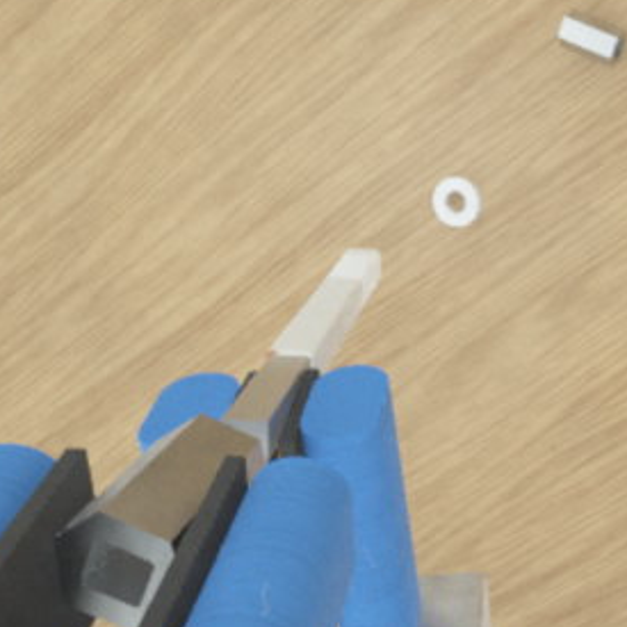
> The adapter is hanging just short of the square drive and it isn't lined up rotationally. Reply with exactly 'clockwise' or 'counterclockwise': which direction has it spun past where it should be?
clockwise

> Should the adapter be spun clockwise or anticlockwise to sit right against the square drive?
anticlockwise

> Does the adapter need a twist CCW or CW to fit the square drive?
It needs a 22° twist CCW.

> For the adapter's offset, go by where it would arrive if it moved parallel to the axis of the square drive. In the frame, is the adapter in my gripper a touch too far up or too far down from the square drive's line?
up

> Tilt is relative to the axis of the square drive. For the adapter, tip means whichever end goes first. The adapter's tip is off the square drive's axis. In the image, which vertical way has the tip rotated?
Up

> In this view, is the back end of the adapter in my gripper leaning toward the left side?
Yes

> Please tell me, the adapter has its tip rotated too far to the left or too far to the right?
Too far to the right.

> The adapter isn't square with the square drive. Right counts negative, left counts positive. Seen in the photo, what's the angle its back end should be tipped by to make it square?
-11°
